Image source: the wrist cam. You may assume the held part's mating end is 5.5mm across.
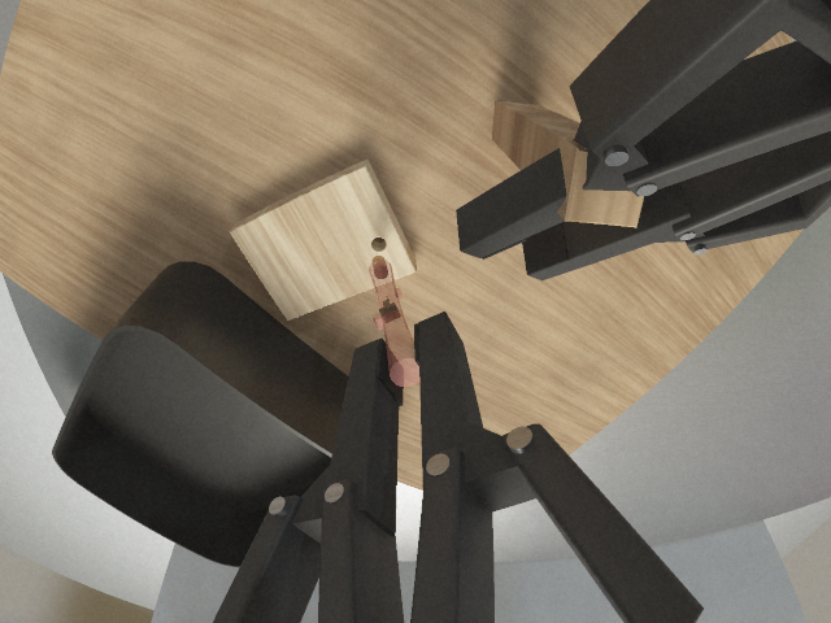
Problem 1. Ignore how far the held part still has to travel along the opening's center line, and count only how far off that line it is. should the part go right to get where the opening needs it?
no
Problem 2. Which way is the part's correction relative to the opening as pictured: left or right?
Left
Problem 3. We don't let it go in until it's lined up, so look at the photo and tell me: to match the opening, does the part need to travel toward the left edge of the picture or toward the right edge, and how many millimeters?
Toward the left edge, 0.9 mm
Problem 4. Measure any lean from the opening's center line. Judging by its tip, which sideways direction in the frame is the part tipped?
Left
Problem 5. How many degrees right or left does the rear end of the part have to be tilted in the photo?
8° left.
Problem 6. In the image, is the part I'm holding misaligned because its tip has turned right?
No
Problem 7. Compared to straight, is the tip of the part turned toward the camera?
No
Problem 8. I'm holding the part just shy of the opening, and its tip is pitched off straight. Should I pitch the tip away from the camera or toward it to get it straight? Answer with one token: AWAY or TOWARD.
TOWARD
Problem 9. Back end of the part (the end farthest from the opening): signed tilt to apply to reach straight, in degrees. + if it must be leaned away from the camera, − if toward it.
6°
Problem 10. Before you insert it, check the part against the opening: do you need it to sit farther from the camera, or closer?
Closer
